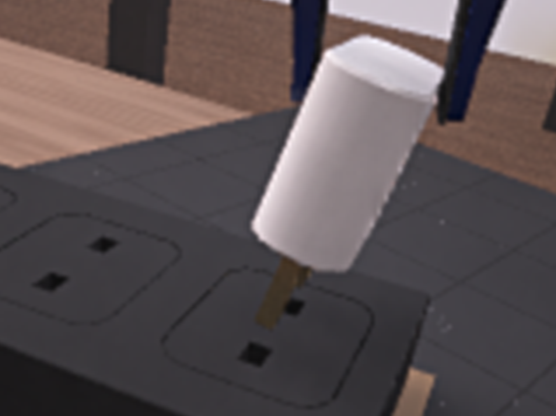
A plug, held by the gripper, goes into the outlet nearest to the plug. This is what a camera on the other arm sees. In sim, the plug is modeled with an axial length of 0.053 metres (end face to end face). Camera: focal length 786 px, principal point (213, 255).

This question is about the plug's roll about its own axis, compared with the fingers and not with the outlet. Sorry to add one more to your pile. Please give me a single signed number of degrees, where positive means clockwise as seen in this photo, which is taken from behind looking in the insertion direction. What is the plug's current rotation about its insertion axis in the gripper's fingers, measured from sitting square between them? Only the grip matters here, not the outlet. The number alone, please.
10.8
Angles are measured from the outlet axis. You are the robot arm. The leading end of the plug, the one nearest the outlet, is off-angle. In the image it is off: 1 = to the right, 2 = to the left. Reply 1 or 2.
2
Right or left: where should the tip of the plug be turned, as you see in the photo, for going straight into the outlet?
right
